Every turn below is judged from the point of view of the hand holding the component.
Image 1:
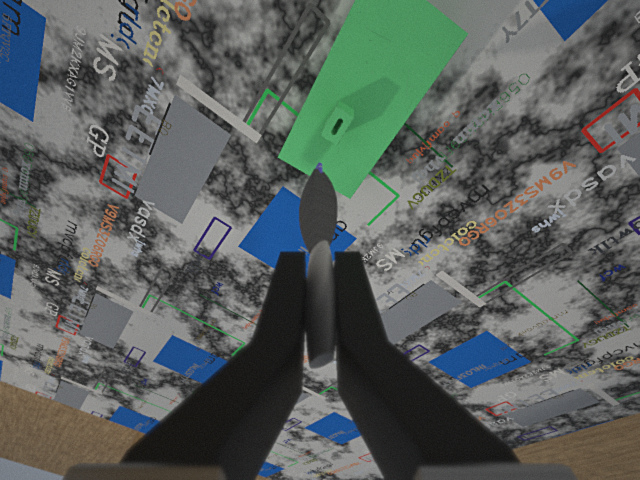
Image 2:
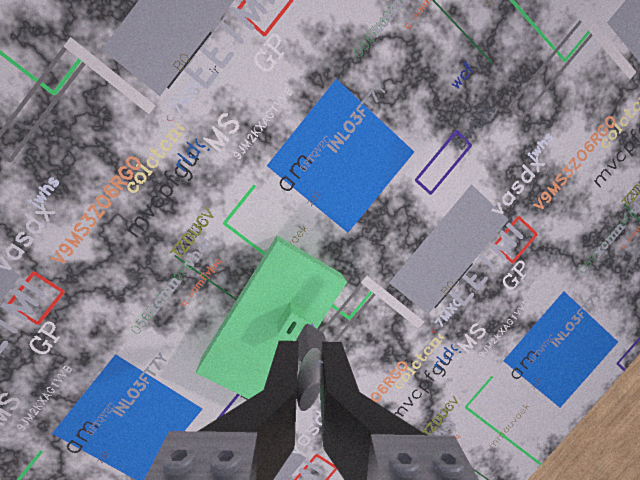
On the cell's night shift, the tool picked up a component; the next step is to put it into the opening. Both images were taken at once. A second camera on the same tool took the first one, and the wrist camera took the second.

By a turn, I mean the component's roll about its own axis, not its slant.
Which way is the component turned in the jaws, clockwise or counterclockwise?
Clockwise
